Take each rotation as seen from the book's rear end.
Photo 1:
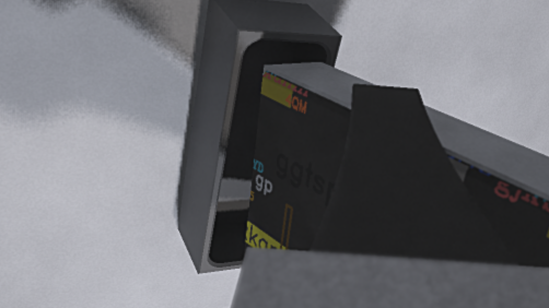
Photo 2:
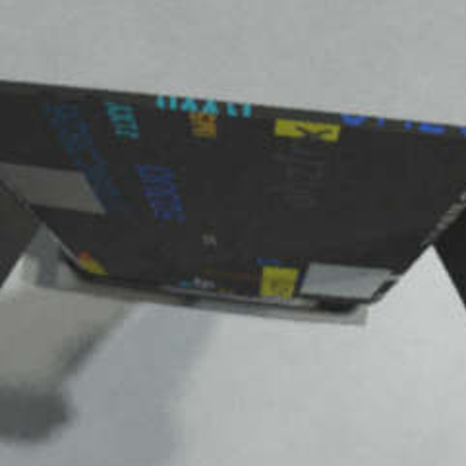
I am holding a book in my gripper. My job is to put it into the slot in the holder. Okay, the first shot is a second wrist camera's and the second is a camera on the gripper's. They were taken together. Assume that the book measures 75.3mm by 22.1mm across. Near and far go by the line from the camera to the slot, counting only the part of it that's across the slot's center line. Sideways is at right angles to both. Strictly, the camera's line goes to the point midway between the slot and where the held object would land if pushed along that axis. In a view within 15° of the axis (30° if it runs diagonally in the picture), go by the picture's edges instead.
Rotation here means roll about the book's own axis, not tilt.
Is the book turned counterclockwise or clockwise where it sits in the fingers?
Clockwise
